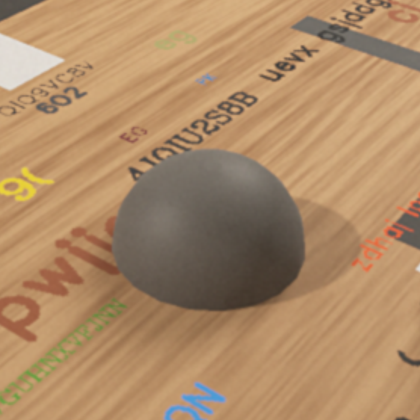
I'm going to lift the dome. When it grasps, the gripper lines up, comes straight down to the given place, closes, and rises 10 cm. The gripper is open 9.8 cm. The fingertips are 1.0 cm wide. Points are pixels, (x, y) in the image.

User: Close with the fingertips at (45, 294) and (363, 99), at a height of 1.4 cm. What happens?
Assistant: It slips out of the fingers as they lift.
